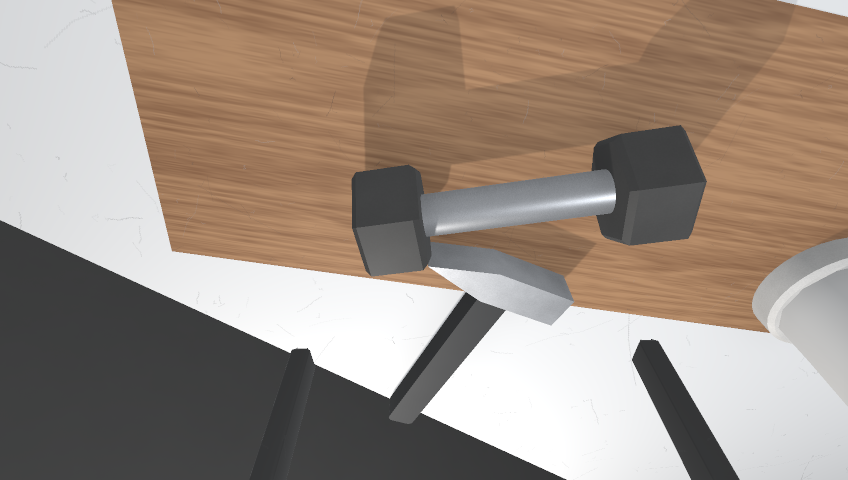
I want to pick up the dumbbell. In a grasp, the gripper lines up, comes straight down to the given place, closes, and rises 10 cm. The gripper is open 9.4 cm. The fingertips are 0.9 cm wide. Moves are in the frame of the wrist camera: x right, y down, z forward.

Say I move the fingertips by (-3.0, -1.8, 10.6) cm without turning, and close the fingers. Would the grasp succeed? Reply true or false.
false

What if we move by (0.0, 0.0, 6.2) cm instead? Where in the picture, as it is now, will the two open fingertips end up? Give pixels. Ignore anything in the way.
(351, 315) and (561, 310)

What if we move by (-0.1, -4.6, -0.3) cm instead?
(306, 199) and (634, 188)
